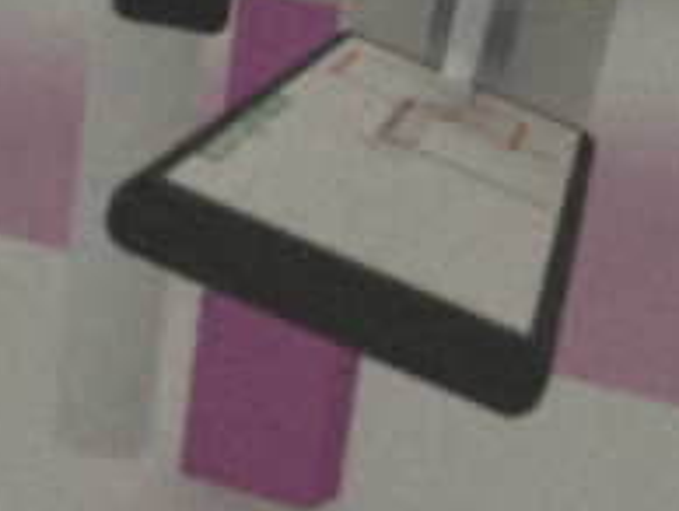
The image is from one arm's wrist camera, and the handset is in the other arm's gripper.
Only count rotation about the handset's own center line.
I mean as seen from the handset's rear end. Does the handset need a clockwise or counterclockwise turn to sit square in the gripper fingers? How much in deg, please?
10.7° clockwise

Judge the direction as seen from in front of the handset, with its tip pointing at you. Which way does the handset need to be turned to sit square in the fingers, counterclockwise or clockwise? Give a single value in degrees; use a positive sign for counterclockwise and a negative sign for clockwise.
+10.7

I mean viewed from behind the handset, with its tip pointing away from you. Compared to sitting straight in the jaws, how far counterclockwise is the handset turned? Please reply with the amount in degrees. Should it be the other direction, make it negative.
+10.7
